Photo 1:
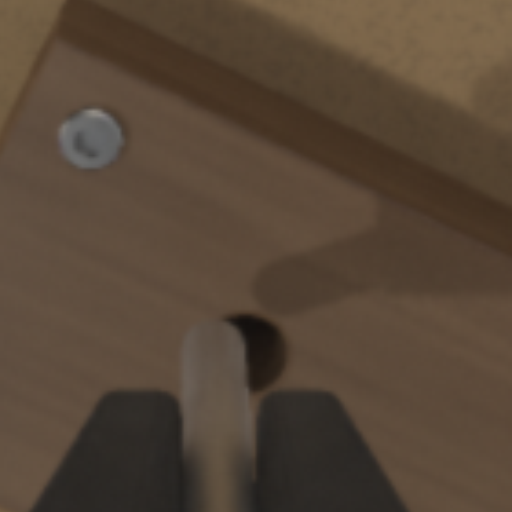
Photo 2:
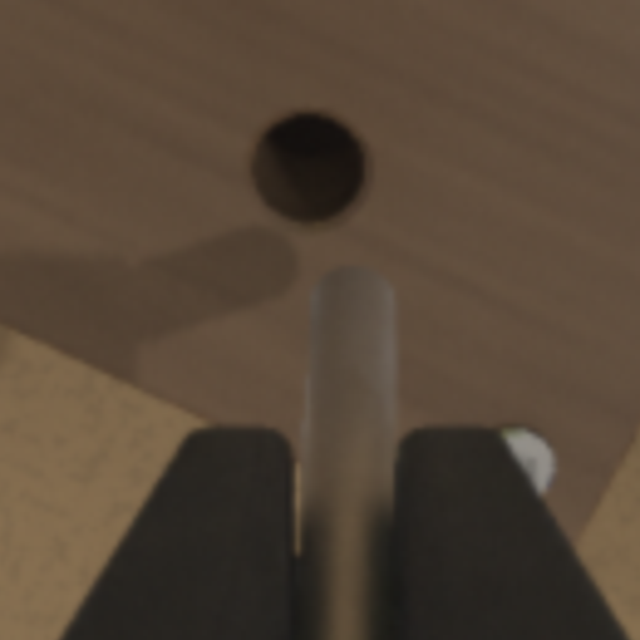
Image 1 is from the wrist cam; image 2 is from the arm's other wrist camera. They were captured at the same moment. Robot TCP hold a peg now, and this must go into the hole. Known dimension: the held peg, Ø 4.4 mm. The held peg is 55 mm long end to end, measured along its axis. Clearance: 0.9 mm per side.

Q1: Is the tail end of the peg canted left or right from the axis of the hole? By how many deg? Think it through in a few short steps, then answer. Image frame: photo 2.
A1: Tip at (353, 304)
30 mm back along its center line: (346, 562)
If it were straight, that would be at (354, 519)
The difference has a component of 7.0 px left
At about 23.38 px/mm, that's 7.0 / 23.38 = 0.3 mm
Its tail end leans asin(0.3 / 30) = 1° that way, so its tip points right
Final answer: left, 1°

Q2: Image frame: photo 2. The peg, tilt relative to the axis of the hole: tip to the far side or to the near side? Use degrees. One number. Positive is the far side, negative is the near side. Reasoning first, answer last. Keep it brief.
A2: Tip at (353, 304)
30 mm back along its center line: (346, 562)
If it were straight, that would be at (354, 519)
The difference has a component of 43.2 px to the far side
At about 21.95 px/mm, that's 43.2 / 21.95 = 2.0 mm
Its tail end leans asin(2.0 / 30) = 4° that way, so its tip points to the near side
Final answer: -4

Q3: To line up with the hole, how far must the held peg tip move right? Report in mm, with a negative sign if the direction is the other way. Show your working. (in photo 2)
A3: Tip at (353, 304), hole at (308, 170)
Gap along the axis ≈ 10.6 mm
Pushed straight in, it lands at (352, 244)
Its miss has a component of 45.2 px right
Scale that way ≈ 18.5 px/mm
Offset = 45.2 / 18.5 = 2.4 mm
Final answer: -2.4

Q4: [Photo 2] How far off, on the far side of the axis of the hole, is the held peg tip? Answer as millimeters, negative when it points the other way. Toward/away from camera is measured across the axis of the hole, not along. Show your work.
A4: Photo 2: tip at (353, 304), hole at (308, 170)
Photo 1: tip at (213, 349), hole at (245, 356)
Let g be the gap along the axis, d the offset away from photo 2's camera, and s the offset to the right in photo 2
s ≈ 2.4 mm
In photo 2 it looks 6.8 mm out along the axis: 0.27 g + 0.96 d - 0.02 s = 6.8
In photo 1 it looks -0.5 mm out along the axis: 0.33 g - 0.94 d - 0.04 s = -0.5
Solving: g = 10.6 mm, d = 4.2 mm
Final answer: 4.2
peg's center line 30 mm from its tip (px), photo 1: (217, 486)
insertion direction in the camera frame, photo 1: [0.00, -0.23, 0.97]
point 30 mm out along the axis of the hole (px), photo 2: (301, 348)
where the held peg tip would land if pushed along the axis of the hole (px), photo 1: (213, 302)
